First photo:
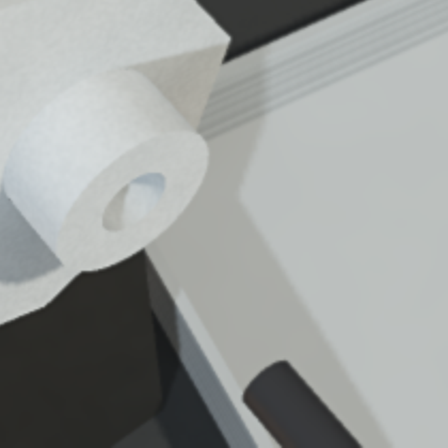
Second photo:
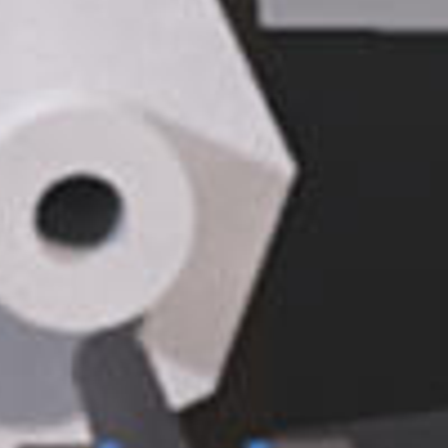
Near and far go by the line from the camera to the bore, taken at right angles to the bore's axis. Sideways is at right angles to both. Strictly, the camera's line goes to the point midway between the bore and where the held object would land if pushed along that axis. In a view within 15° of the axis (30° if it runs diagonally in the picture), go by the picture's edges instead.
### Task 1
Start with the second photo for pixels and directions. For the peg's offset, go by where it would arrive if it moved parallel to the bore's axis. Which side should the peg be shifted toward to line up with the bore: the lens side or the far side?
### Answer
the lens side
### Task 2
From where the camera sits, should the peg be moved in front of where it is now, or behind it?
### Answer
in front
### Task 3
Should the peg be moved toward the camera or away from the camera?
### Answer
toward the camera
